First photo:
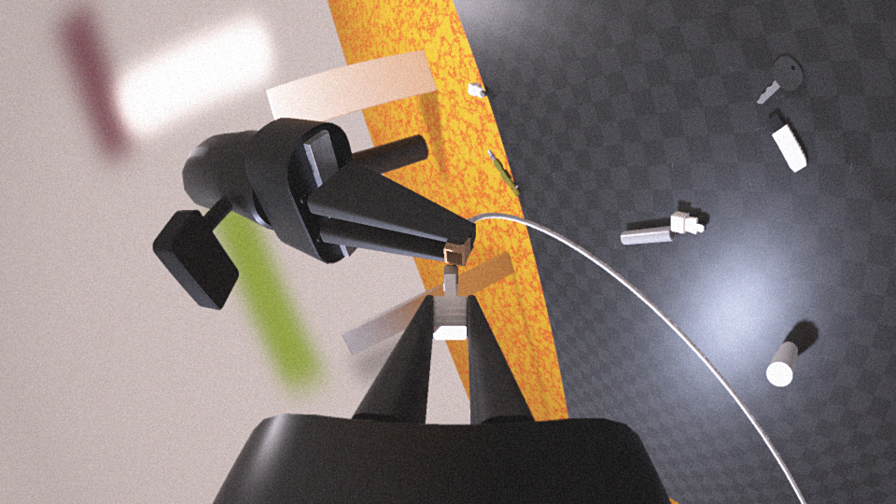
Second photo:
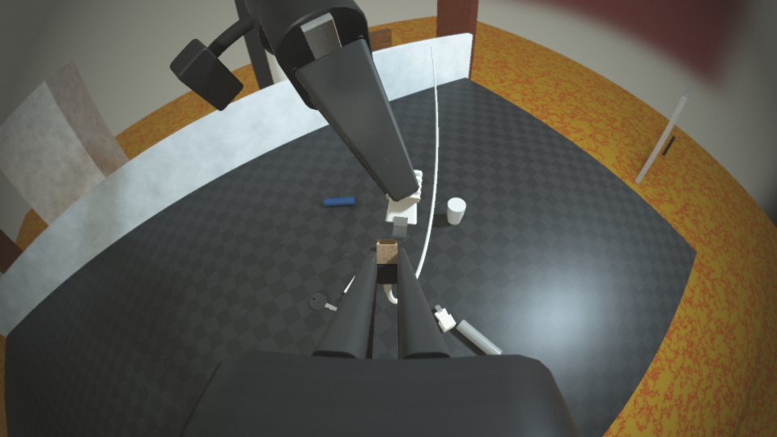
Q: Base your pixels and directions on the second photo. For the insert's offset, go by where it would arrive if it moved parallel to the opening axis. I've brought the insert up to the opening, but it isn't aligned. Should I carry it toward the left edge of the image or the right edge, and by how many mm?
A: The left edge, 6.5 mm
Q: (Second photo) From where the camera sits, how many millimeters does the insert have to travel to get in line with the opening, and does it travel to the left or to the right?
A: 6.5 mm, to the left
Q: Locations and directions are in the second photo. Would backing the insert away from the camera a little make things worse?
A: No
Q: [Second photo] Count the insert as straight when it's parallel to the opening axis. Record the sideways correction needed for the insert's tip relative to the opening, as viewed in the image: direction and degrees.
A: Right, 6°
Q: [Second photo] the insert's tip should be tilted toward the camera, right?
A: no
